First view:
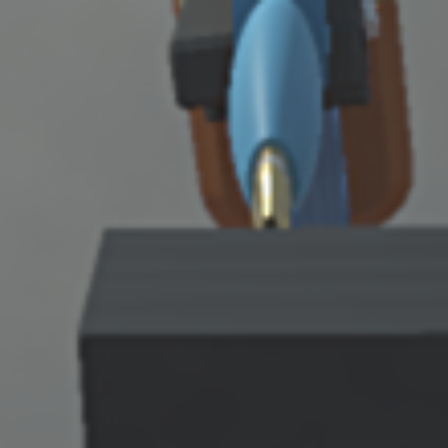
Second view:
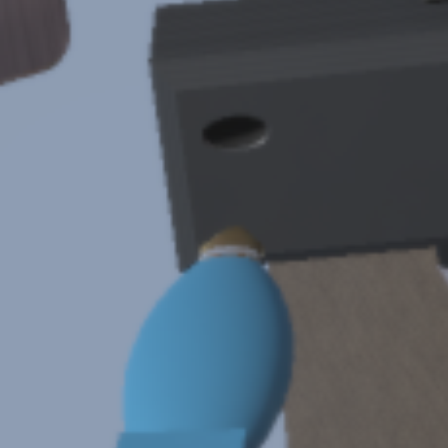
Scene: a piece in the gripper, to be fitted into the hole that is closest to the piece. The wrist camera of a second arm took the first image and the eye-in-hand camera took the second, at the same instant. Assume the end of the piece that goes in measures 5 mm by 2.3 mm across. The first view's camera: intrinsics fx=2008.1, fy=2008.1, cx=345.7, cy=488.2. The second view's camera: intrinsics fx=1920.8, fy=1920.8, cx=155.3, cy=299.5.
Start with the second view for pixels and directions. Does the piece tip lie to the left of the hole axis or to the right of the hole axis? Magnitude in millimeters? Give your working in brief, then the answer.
Tip at [235, 232], hole at [236, 133]
Gap along the axis ≈ 16.2 mm
Pushed straight in, it lands at [237, 148]
Its miss has a component of 1.4 px to the right
Scale that way ≈ 11.4 px/mm
Offset = 1.4 / 11.4 = 0.1 mm
Final answer: 0.1 mm right
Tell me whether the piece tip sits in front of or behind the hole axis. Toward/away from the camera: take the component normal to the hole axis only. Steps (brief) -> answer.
The second view: tip at [235, 232], hole at [236, 133]
The first view: tip at [270, 229], hole at [239, 336]
Let g be the gap along the axis, d the offset away from the second view's camera, and s the offset to the right in the second view
s ≈ 0.1 mm
In the second view it looks 7.9 mm out along the axis: 0.41 g + 0.91 d = 7.9
In the first view it looks 1.4 mm across the axis (right is positive): 0.98 d + 0.22 s = 1.4
Solving: g = 16.1 mm, d = 1.4 mm
Final answer: Behind
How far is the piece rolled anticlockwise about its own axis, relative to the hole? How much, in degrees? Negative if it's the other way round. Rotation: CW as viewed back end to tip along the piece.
-1
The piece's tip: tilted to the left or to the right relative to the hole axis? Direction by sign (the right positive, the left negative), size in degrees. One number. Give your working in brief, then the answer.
Tip at [235, 232]
20 mm back along its center line: [210, 362]
If it were straight, that would be at [233, 358]
The difference has a component of 22.7 px to the left
At about 13.98 px/mm, that's 22.7 / 13.98 = 1.6 mm
Its back end leans asin(1.6 / 20) = 5° that way, so its tip points to the right
Final answer: +5
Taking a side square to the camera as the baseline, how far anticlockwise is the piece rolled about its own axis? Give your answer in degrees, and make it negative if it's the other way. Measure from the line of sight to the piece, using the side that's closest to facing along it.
+15
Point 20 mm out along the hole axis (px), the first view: [248, 209]
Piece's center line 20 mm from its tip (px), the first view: [276, 107]
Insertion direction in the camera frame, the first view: [0.02, 0.46, -0.89]
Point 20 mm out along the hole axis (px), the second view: [233, 237]
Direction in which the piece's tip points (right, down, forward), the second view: [0.13, -0.50, 0.86]
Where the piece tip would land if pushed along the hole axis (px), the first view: [266, 334]
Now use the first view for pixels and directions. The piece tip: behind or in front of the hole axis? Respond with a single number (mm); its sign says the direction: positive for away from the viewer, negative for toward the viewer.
-0.2
